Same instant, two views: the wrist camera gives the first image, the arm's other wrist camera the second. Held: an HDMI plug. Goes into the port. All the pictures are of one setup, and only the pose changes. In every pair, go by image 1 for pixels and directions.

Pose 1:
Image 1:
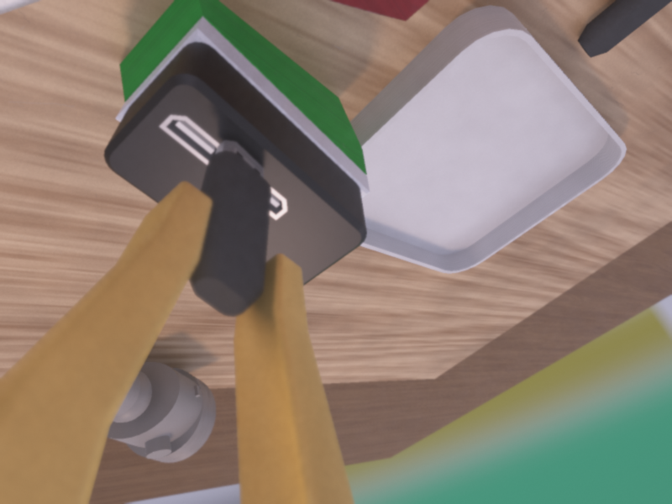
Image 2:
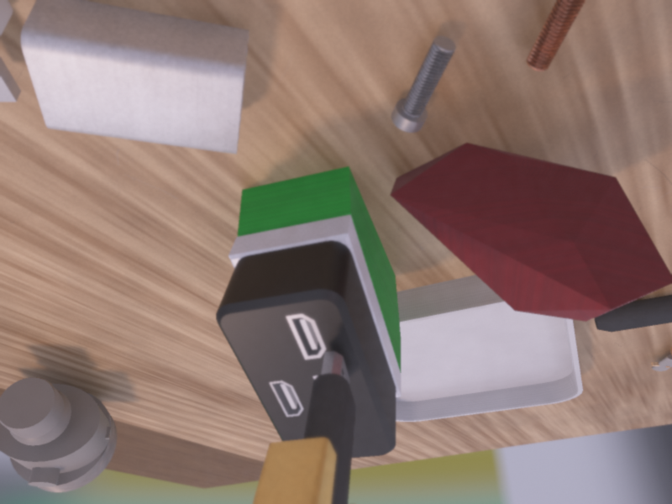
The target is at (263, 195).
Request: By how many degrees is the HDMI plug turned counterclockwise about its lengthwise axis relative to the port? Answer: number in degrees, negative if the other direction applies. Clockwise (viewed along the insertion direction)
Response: -3.9

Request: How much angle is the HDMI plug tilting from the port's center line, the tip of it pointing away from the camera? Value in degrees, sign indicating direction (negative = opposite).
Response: -0.3

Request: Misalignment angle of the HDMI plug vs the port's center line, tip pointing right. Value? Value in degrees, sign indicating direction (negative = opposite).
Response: 0.1
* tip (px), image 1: (243, 159)
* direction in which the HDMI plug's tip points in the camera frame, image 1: [-0.05, -0.65, 0.76]
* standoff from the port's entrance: 1.6 mm

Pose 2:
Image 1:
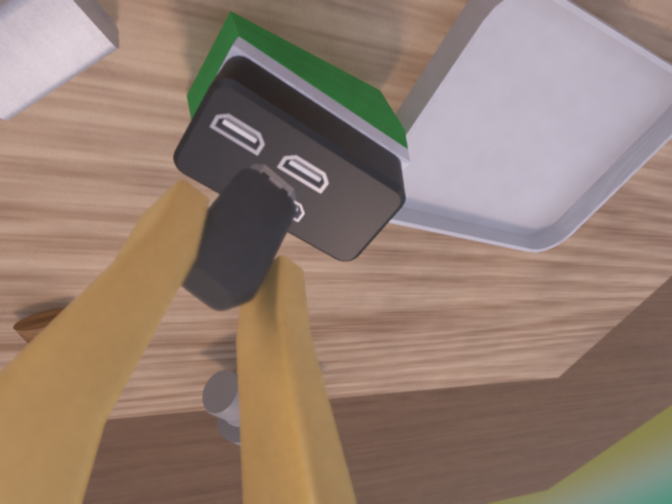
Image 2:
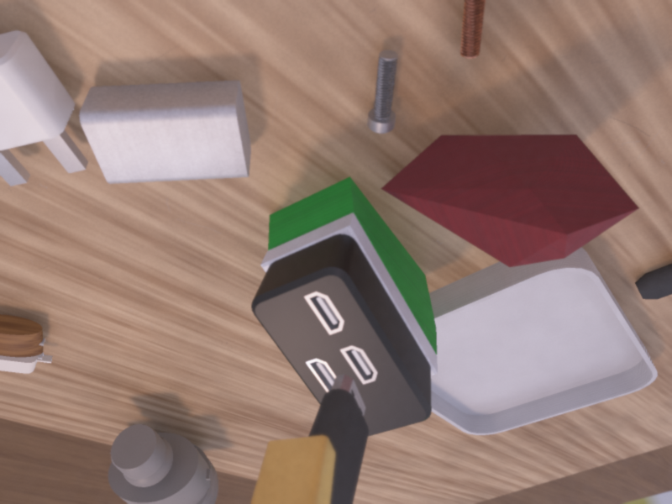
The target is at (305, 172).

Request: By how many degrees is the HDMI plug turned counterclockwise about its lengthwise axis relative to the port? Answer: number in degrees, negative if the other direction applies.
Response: -6.0

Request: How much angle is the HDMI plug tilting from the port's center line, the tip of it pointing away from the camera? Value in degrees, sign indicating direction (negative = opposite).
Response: 3.5

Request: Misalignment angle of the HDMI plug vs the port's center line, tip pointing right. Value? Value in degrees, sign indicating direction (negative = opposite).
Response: 8.1
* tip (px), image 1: (274, 182)
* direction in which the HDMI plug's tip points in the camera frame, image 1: [0.16, -0.51, 0.85]
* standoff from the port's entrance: 26.4 mm

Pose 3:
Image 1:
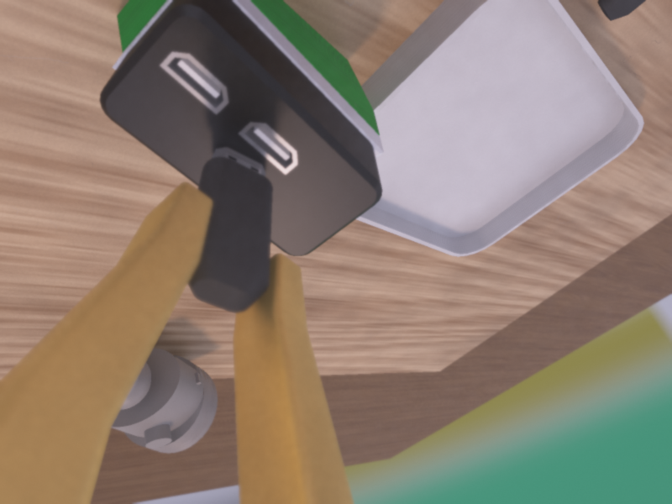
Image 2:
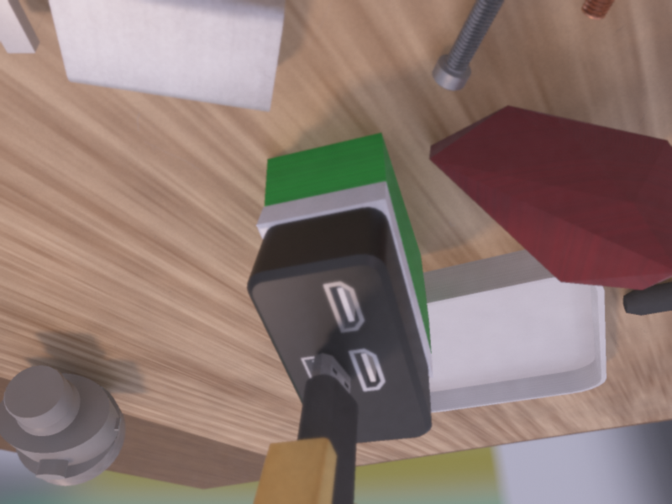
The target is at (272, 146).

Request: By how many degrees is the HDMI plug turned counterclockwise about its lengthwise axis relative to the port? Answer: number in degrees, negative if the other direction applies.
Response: 15.1

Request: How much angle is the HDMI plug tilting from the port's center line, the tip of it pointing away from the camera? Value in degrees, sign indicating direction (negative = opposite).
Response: 1.0

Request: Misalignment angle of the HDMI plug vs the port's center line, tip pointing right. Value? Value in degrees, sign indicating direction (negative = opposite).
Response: -0.8
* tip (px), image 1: (240, 162)
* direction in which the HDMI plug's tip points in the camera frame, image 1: [-0.07, -0.63, 0.77]
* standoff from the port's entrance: 0.4 mm

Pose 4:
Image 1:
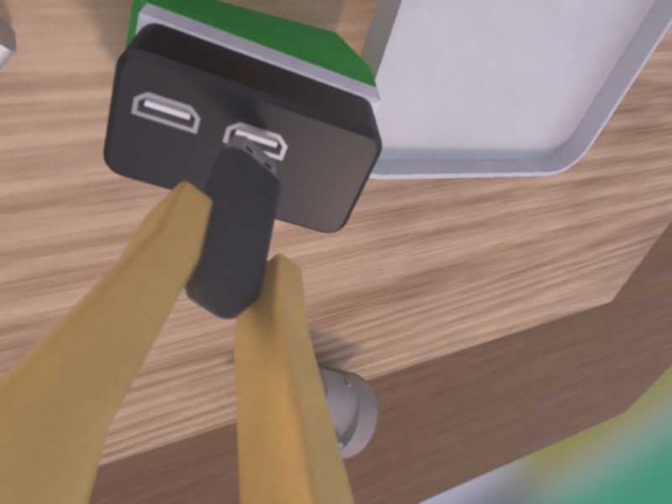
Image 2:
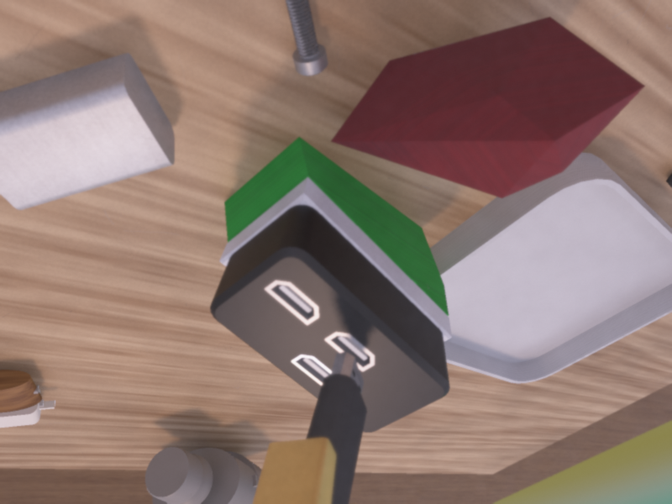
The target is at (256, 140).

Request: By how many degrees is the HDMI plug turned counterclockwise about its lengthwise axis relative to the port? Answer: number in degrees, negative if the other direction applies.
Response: -26.4

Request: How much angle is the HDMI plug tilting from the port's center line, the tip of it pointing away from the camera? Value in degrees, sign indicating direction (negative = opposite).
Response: -6.5

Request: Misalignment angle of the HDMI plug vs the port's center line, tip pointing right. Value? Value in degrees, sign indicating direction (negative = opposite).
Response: 5.0
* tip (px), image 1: (255, 153)
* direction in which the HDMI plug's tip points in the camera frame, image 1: [0.04, -0.69, 0.72]
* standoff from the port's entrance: 7.3 mm

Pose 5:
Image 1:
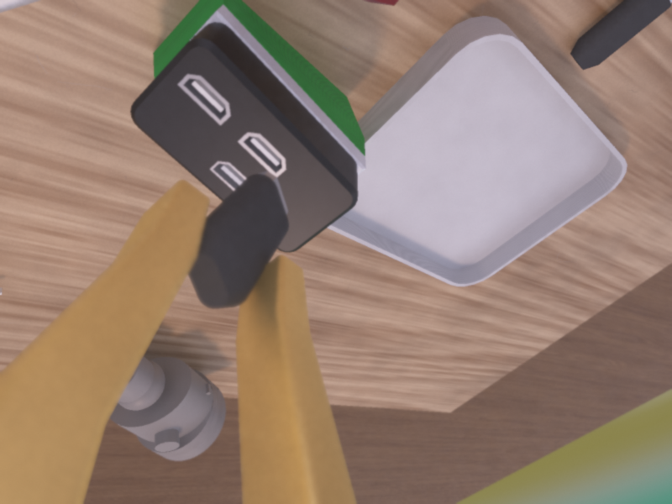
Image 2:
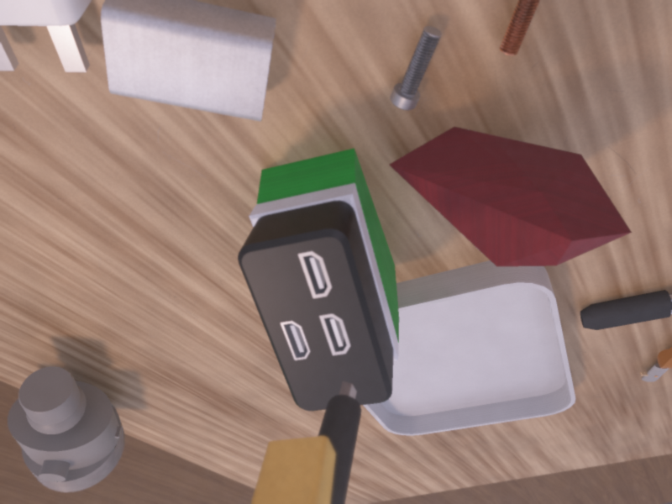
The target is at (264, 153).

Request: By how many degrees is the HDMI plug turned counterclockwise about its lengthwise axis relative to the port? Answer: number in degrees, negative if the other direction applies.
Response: -25.3

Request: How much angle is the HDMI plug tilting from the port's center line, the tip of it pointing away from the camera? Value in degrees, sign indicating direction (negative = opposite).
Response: 6.9

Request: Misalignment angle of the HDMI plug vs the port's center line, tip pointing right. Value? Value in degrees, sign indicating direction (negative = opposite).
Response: 9.7
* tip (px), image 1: (275, 195)
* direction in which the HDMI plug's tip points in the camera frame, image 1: [0.15, -0.41, 0.90]
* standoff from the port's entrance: 28.2 mm
